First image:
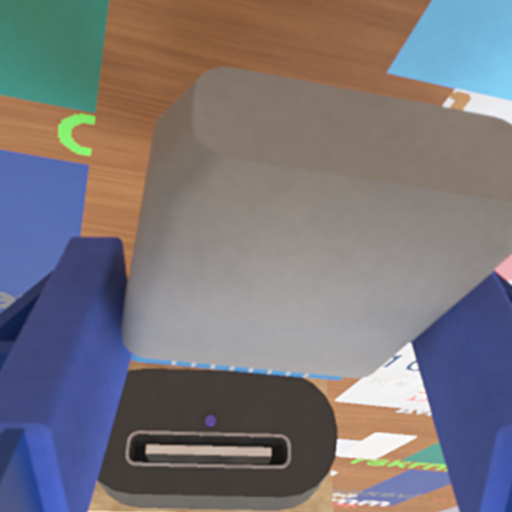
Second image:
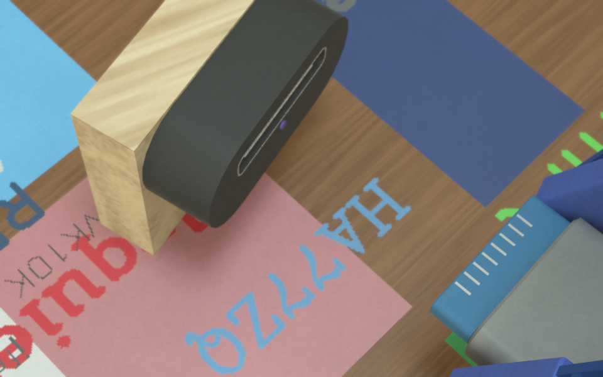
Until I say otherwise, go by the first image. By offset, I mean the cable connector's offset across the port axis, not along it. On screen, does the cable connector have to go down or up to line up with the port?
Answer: Down
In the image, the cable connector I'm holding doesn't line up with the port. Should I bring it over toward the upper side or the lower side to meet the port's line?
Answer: lower
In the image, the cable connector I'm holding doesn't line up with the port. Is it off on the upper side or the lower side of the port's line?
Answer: upper
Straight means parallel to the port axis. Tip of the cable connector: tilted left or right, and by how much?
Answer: Left by 10°
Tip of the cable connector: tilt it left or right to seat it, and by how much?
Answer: Right by 10°
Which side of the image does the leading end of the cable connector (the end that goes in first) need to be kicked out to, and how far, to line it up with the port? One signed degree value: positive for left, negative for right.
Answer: -10°
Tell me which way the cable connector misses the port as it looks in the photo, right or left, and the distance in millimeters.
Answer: Right, 4.7 millimeters
